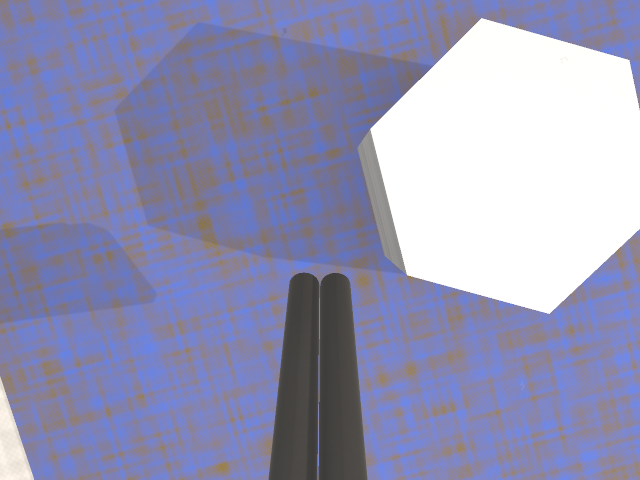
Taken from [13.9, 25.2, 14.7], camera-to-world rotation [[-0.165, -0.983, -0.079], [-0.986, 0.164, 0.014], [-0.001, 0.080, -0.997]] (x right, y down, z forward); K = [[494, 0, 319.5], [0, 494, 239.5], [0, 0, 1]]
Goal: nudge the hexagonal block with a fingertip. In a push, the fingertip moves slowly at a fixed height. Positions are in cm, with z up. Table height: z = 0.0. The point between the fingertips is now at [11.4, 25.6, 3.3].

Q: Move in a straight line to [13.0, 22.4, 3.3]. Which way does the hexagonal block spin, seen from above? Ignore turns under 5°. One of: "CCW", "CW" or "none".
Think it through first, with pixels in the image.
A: The push goes from [319, 310] to [447, 218].
In the image, it goes mostly right.
The center of mass is at [486, 174]. Projected to the push's height, it's at [507, 170].
The push's line passes through the center of mass.
Pushing right, through the center of mass, slides it with almost no turn.
Answer: none

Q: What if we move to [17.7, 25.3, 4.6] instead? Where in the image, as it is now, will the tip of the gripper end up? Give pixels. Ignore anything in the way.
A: [284, 13]

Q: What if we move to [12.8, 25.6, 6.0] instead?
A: [306, 269]

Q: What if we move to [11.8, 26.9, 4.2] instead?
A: [259, 312]

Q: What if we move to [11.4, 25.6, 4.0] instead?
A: [319, 319]

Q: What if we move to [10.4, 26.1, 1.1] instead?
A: [309, 329]
